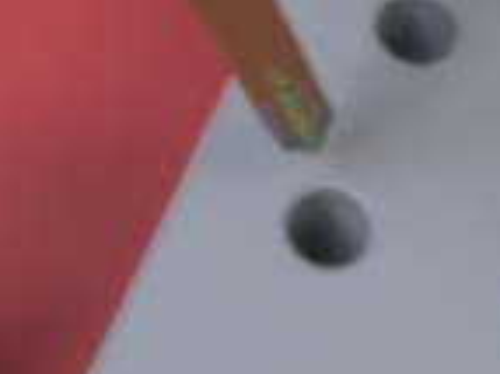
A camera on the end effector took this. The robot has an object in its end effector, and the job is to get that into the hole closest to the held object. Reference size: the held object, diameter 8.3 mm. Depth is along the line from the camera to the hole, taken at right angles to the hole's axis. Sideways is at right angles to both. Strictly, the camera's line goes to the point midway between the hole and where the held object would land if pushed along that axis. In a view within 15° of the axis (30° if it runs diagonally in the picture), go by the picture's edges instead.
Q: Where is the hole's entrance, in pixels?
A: (330, 225)
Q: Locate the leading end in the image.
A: (319, 156)
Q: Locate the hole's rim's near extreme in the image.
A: (316, 262)
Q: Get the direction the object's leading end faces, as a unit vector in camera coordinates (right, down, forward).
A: [0.32, 0.39, 0.86]
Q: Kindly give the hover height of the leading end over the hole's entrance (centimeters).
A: 0.21 cm
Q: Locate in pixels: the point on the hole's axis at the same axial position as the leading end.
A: (332, 219)
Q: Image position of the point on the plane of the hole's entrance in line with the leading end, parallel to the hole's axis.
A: (317, 162)
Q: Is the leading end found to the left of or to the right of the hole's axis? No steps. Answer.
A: left
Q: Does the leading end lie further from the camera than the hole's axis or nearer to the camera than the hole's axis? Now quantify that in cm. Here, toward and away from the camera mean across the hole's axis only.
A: further, 0.72 cm
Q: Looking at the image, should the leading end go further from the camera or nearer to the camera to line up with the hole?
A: nearer
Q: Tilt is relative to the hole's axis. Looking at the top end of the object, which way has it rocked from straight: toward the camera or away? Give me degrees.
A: Toward the camera, 9°
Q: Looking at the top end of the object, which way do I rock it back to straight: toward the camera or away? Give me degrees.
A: Away from the camera, 9°
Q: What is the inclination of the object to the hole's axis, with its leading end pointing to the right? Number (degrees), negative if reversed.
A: 17
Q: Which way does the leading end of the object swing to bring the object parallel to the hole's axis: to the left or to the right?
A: left
